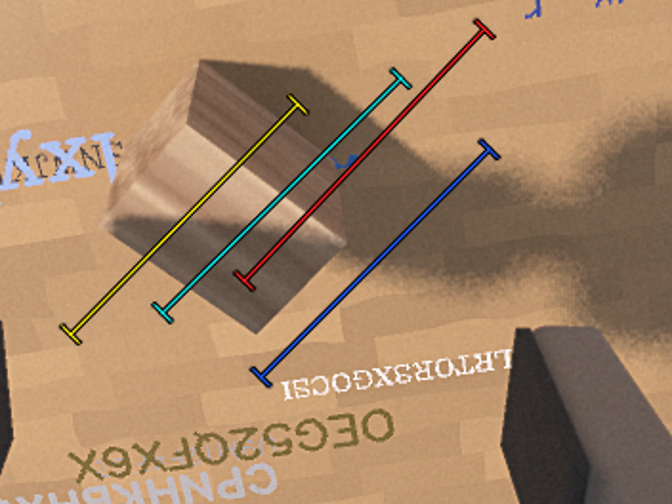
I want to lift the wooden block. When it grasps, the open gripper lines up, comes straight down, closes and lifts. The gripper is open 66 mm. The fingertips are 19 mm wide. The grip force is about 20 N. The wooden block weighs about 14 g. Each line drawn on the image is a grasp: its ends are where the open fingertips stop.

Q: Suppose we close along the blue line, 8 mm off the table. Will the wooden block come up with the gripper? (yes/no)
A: no
